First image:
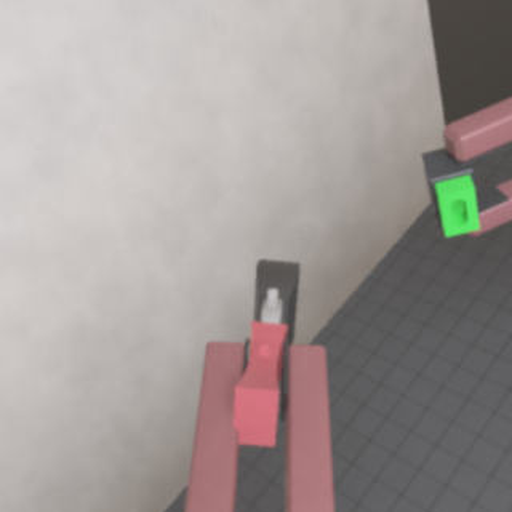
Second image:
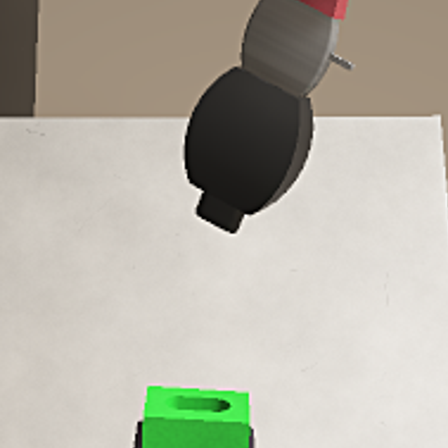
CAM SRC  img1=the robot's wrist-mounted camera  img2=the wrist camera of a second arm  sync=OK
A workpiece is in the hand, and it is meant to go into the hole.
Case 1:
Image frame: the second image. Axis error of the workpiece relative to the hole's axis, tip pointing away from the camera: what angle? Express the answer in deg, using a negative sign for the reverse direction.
3
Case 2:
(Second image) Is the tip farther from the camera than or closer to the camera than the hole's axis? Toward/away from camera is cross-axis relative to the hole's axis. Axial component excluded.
Farther
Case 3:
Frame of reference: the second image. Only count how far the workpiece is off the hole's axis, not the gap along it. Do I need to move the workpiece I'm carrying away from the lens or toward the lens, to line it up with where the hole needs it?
I need to move it toward the lens.
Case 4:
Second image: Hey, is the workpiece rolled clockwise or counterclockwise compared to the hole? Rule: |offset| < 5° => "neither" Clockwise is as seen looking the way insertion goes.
Clockwise
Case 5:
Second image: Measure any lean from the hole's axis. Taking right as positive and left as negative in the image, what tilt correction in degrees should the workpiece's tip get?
18°
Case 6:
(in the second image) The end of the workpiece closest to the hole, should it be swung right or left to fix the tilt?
It should be swung right.
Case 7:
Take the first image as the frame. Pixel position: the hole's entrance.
[459, 212]
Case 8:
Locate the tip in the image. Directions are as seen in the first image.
[280, 277]
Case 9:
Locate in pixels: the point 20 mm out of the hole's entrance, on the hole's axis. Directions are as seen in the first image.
[473, 253]
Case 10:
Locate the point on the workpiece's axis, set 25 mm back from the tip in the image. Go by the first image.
[273, 313]
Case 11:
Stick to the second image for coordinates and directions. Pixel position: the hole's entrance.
[197, 403]
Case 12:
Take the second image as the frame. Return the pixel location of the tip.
[215, 222]
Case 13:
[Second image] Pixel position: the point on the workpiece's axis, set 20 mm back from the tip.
[254, 129]
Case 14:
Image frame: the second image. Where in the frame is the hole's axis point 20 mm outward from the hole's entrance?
[206, 278]
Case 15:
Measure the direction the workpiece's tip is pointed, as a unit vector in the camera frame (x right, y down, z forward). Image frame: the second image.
[-0.40, 0.80, 0.45]
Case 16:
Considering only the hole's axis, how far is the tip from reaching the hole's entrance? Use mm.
13 mm
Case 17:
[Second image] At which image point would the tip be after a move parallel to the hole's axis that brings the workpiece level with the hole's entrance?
[211, 281]
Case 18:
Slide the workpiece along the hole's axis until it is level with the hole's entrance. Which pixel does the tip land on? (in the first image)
[281, 252]
